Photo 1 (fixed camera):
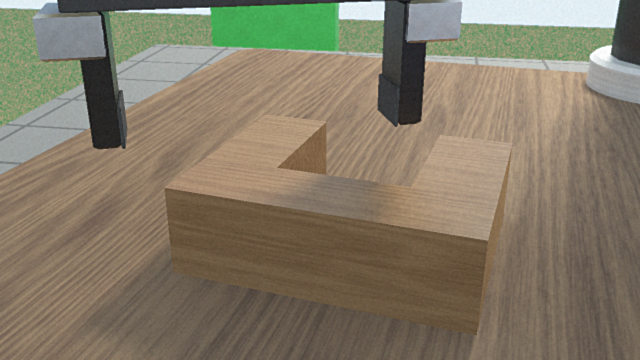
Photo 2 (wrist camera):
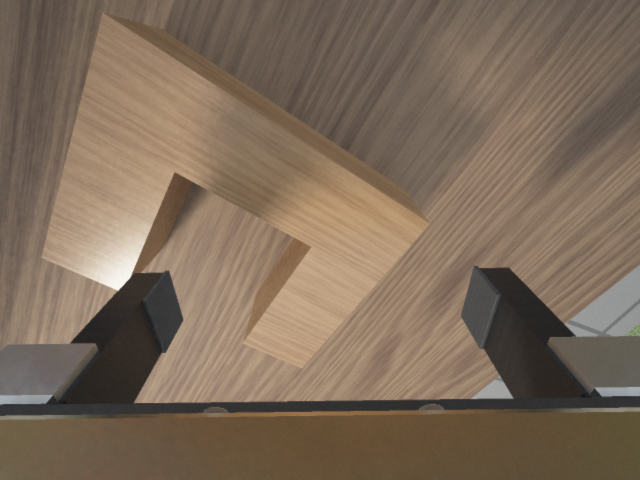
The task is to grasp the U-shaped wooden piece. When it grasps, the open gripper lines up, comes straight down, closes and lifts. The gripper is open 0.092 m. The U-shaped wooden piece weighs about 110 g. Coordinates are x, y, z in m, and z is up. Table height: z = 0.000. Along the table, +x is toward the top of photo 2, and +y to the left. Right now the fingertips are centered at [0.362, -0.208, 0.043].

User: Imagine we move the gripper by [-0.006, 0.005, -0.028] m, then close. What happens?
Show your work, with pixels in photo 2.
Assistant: Open fingertips: [195, 264] and [421, 260]
Their height above the table: 0.015 m
Way in: clear.
The fingers overlap it by 0.017 m from their tips.
Width at the pads: 0.046 m
Once gripped, the pads press on it head-on.
Weight: about 110 g
Center of mass: [248, 208], 0.040 m horizontally from the middle of where it's gripped
The pads can hold that.
Answer: It's held firmly, and lifts cleanly.
